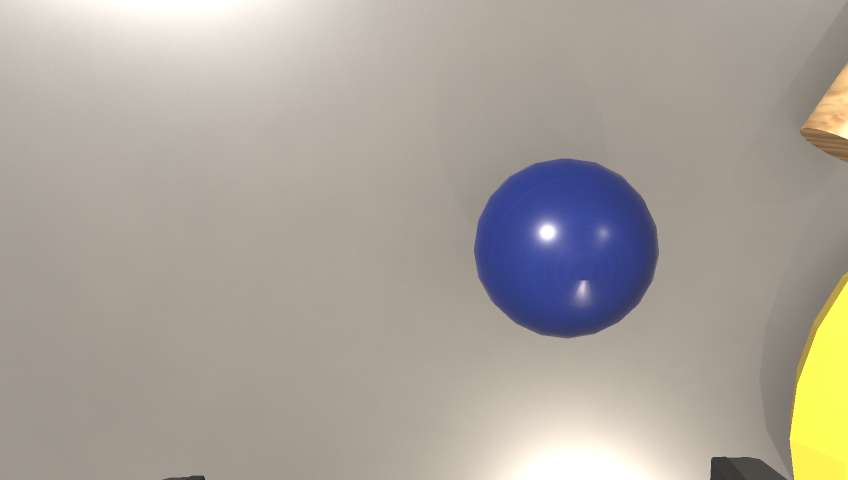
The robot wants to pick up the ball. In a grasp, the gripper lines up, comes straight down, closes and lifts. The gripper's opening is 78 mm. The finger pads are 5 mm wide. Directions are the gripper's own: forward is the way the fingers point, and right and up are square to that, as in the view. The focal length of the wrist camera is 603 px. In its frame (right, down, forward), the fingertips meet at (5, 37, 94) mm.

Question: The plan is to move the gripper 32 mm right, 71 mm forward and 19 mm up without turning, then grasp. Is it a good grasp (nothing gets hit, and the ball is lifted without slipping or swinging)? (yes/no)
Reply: yes

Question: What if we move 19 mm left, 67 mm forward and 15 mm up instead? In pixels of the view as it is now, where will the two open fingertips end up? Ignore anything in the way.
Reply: (225, 283) and (524, 269)

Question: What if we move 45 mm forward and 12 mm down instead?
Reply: (285, 416) and (619, 403)

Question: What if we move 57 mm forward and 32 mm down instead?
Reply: (305, 462) and (605, 451)

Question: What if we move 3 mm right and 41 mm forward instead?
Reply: (290, 373) and (641, 359)

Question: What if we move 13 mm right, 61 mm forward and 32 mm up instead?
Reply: (336, 214) and (659, 197)
